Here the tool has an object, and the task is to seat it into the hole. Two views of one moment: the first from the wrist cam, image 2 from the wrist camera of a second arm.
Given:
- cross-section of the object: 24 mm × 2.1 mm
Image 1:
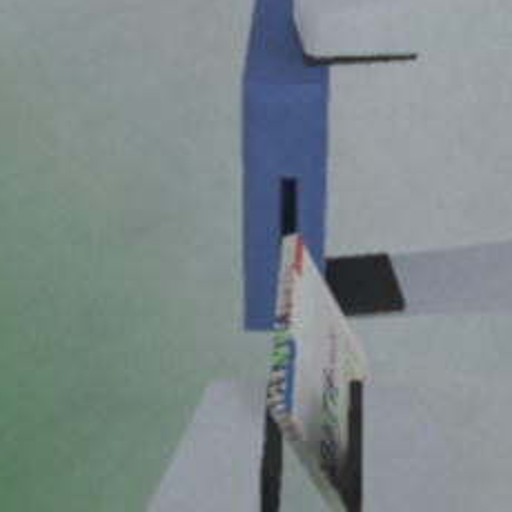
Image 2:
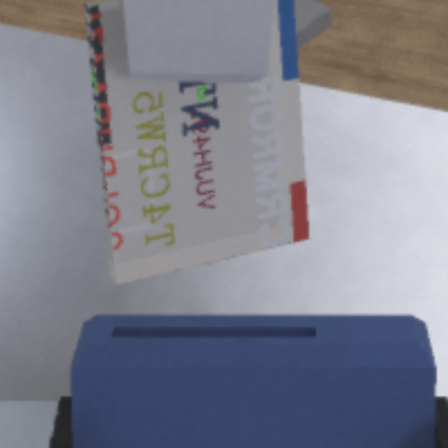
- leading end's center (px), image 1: [325, 298]
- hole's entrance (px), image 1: [288, 248]
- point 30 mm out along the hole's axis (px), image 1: [277, 384]
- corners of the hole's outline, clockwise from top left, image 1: [279, 177], [297, 177], [296, 316], [279, 316]
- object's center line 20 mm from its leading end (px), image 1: [321, 402]
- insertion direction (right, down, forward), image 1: [0.01, -0.42, 0.91]
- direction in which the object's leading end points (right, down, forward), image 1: [0.02, -0.48, 0.88]
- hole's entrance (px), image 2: [214, 331]
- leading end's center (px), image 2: [212, 259]
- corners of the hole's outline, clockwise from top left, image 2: [114, 327], [315, 327], [315, 336], [112, 336]
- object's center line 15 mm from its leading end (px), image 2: [202, 134]
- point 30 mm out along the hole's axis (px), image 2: [212, 93]
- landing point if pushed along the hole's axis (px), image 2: [213, 353]
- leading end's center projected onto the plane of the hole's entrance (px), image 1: [327, 248]
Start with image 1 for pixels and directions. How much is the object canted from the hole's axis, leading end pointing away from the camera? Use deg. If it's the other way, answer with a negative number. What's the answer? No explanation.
-4
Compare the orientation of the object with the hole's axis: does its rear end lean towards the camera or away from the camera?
away
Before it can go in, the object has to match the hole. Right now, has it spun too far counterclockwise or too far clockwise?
counterclockwise
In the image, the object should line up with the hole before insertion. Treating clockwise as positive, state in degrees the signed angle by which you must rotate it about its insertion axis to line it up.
+25°
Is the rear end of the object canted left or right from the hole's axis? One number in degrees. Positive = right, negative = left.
0
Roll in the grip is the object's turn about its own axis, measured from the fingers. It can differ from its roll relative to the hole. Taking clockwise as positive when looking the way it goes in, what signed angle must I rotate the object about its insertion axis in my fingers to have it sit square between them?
25°
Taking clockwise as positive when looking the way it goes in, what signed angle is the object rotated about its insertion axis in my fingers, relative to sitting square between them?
-25°
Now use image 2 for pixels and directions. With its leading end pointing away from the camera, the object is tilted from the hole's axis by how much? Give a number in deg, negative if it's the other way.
-1
